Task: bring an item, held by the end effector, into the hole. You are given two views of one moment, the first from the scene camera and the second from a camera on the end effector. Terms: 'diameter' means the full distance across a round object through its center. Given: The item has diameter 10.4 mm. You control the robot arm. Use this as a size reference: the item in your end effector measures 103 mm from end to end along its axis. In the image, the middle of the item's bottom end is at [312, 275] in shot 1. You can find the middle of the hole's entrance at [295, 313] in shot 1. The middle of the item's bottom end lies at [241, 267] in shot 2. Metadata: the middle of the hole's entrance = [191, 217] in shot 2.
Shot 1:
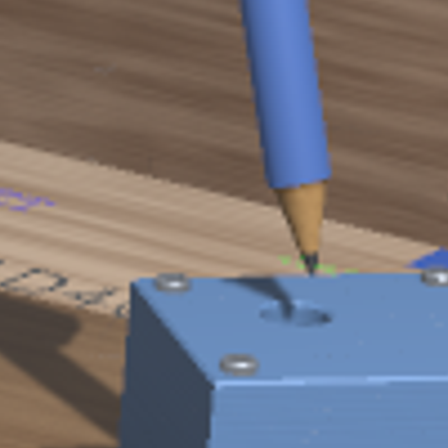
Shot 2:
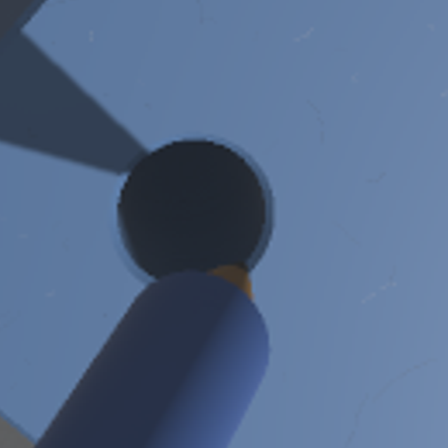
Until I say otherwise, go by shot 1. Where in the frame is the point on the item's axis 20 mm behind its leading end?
[294, 152]
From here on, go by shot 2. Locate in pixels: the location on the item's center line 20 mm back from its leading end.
[181, 368]
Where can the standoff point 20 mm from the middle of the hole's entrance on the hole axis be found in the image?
[206, 308]
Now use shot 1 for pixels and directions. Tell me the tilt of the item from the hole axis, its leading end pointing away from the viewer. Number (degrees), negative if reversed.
-7
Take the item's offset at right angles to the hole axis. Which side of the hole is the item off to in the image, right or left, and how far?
Right, 2.2 mm
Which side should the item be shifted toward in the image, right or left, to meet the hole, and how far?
Left, 2.2 mm
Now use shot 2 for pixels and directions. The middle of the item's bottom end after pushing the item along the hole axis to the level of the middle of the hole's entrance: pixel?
[234, 235]
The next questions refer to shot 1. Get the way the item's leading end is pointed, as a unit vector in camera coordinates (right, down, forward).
[0.18, 0.94, 0.30]
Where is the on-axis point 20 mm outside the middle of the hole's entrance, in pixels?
[307, 194]
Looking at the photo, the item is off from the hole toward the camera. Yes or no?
Yes
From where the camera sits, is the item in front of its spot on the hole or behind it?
in front
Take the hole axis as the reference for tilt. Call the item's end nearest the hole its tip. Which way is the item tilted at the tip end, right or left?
Right
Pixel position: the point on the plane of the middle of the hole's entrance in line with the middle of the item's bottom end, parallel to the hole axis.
[308, 319]
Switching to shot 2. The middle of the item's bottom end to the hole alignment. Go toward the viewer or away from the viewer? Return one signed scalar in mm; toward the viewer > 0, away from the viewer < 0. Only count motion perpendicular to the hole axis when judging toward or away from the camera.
2.1
